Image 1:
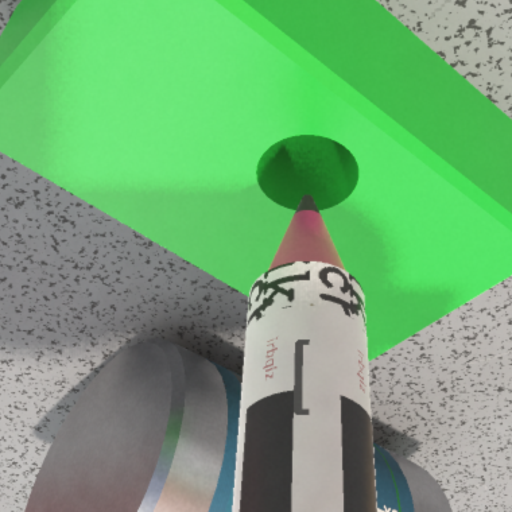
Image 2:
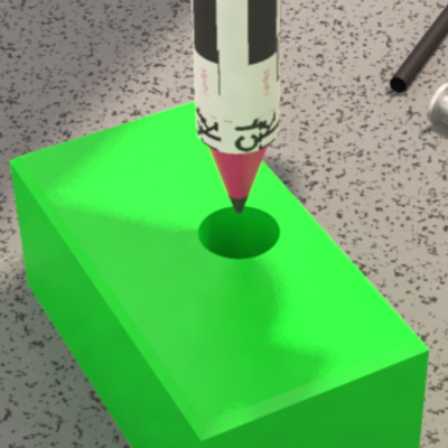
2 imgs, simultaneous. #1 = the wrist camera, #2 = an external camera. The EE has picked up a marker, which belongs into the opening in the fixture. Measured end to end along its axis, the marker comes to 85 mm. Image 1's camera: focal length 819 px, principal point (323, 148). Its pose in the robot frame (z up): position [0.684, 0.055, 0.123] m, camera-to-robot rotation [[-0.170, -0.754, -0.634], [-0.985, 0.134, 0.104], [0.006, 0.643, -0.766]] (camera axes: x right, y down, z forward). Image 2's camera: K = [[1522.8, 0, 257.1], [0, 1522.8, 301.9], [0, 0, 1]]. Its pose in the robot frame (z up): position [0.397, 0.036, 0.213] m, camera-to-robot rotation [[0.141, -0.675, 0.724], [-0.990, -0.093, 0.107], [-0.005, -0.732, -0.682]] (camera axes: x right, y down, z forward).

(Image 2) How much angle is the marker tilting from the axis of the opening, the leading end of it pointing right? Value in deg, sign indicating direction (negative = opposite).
0
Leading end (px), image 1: (307, 198)
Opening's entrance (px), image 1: (307, 174)
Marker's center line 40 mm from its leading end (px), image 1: (305, 463)
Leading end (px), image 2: (238, 210)
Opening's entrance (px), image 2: (239, 231)
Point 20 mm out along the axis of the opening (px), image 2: (237, 143)
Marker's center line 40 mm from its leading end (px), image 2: (236, 19)
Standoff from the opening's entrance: 5 mm
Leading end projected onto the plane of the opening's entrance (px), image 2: (239, 231)
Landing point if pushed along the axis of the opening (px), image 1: (307, 174)
